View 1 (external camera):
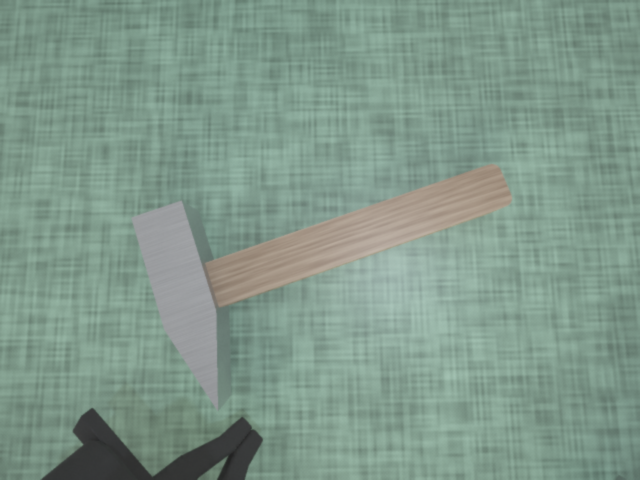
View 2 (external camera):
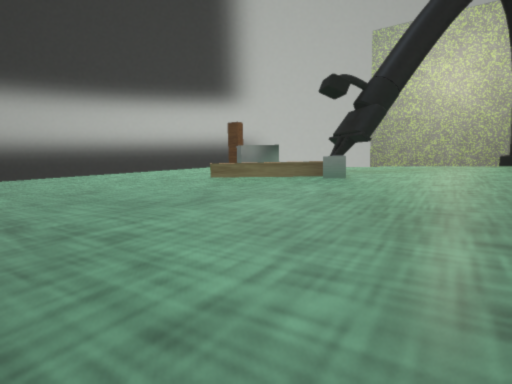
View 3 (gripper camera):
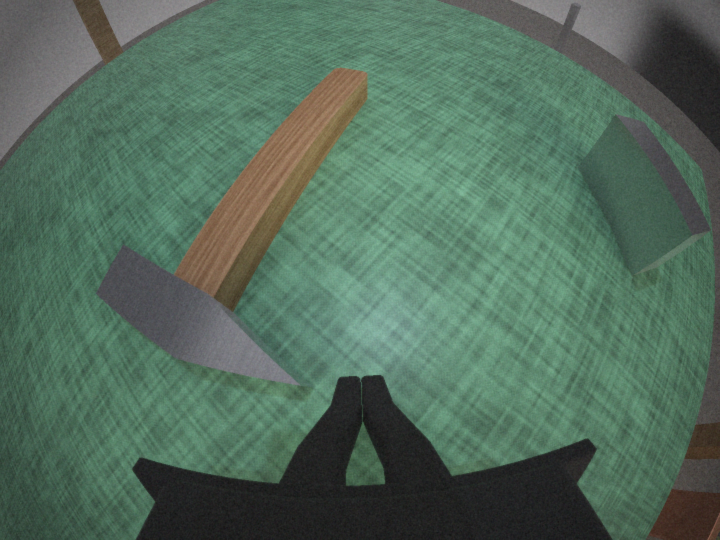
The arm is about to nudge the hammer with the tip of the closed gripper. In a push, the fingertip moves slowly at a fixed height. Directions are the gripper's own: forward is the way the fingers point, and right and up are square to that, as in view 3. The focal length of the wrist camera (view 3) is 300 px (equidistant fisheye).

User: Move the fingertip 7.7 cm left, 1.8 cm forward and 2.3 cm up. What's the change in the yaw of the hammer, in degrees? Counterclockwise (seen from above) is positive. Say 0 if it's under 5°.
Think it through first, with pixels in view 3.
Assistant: The push goes from (361, 388) to (191, 319).
In view 3, it goes mostly left.
The center of mass is at (189, 298).
The push's line passes below the center of mass.
Pushing left, below the center of mass, turns it clockwise.
Answer: -18

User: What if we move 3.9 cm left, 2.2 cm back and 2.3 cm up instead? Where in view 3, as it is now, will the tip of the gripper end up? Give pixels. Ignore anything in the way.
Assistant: (235, 369)

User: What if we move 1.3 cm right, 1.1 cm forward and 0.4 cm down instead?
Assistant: (390, 379)

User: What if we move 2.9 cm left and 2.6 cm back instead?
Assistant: (275, 434)

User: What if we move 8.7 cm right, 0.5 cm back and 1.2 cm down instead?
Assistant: (552, 392)
